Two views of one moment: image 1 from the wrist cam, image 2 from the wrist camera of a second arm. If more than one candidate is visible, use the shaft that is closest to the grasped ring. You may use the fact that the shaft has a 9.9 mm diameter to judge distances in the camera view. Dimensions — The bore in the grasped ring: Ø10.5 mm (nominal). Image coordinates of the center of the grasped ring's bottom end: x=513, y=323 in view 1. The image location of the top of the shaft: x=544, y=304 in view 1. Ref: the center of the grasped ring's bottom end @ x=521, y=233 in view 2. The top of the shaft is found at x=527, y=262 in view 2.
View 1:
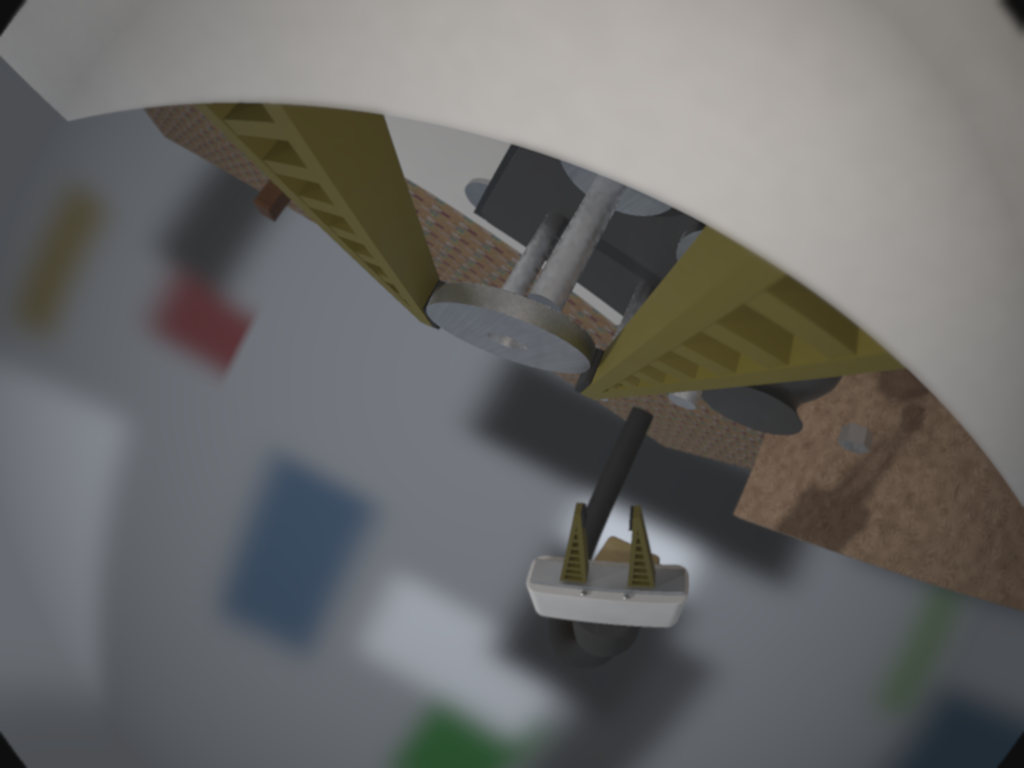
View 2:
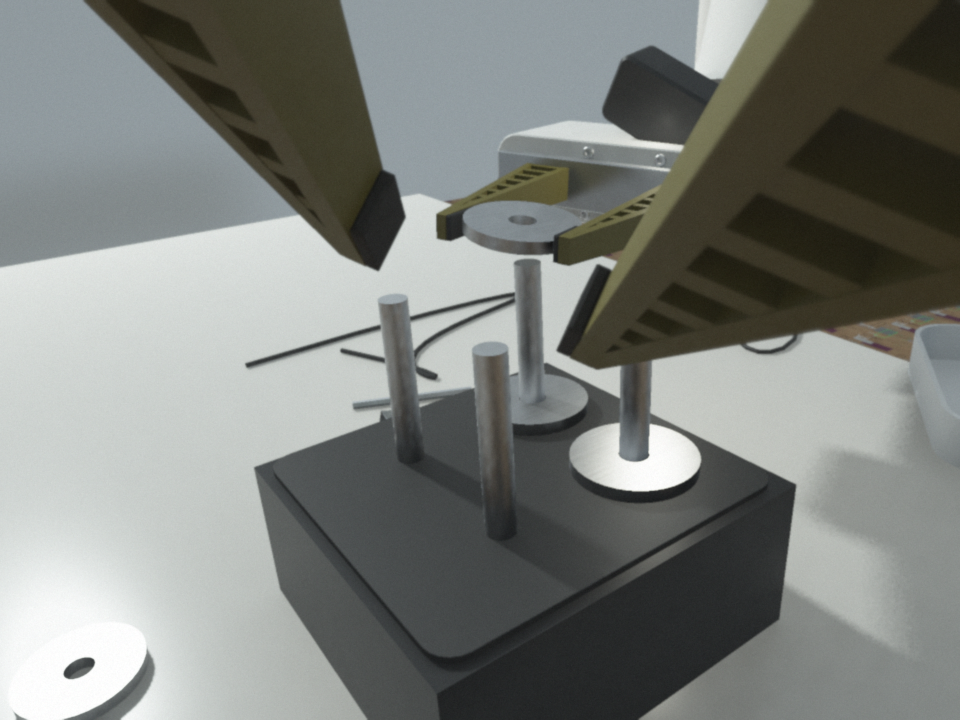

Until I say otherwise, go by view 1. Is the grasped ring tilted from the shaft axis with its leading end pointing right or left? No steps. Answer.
Left
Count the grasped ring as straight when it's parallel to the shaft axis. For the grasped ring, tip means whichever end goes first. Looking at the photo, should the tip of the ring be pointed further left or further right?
It should be pointed further right.
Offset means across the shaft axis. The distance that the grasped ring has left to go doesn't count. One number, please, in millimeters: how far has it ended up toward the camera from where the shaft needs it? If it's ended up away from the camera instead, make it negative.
+2.6 mm
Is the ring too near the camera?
Yes
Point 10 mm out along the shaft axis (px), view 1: x=526, y=335
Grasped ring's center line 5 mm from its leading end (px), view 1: x=507, y=341
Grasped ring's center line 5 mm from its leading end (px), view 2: x=522, y=220
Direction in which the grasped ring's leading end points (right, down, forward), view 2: [-0.06, 0.87, 0.50]
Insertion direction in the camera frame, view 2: [0.06, 0.91, 0.41]
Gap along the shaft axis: 0.96 cm
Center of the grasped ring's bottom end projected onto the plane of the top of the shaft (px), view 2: x=522, y=258
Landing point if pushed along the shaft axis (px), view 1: x=531, y=292
